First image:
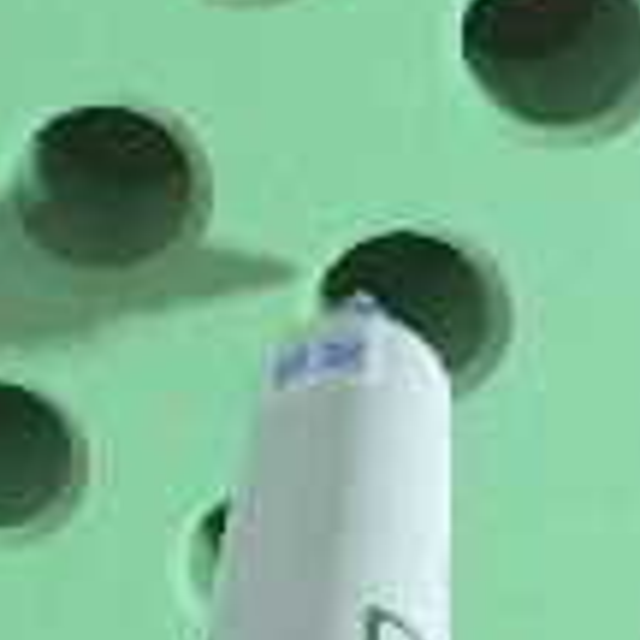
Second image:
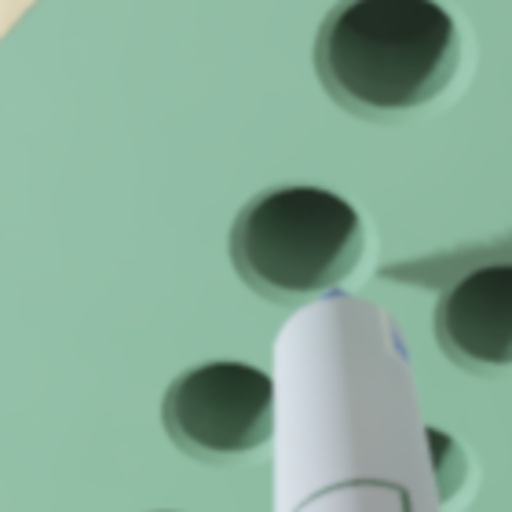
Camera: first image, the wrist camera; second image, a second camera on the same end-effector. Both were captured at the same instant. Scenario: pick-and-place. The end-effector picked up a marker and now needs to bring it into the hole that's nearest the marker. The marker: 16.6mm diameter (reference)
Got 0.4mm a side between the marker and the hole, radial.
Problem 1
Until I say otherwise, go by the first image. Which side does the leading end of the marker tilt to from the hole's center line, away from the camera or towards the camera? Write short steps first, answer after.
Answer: Leading end at (361,300)
50 mm back along its center line: (332,575)
If it were straight, that would be at (378,530)
The difference has a component of 42.9 px away from the camera
At about 12.23 px/mm, that's 42.9 / 12.23 = 3.5 mm
Its tail end leans asin(3.5 / 50) = 4° that way, so its leading end points towards the camera
Answer: Towards

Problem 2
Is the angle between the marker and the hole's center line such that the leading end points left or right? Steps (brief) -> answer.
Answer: Leading end at (361,300)
50 mm back along its center line: (332,575)
If it were straight, that would be at (378,530)
The difference has a component of 50.6 px left
At about 14.04 px/mm, that's 50.6 / 14.04 = 3.6 mm
Its tail end leans asin(3.6 / 50) = 4° that way, so its leading end points right
Answer: Right

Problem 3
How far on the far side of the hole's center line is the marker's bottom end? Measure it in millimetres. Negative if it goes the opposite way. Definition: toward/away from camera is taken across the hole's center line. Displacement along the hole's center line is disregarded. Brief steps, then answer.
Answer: The first image: leading end at (361,300), hole at (403,318)
The second image: leading end at (334,290), hole at (303,245)
Let g be the gap along the axis, d the offset away from the first image's camera, and s the offset to the right in the first image
s ≈ -3.8 mm
In the first image it looks -2.3 mm out along the axis: 0.34 g + 0.94 d + 0.03 s = -2.3
In the second image it looks 6.1 mm out along the axis: 0.43 g - 0.87 d + 0.23 s = 6.1
Solving: g = 6.6 mm, d = -4.7 mm
Answer: -4.7
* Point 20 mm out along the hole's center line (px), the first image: (413,393)
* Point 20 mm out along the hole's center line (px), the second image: (297,311)
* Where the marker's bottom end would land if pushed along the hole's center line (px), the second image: (335,270)
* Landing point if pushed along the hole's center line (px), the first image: (359,278)
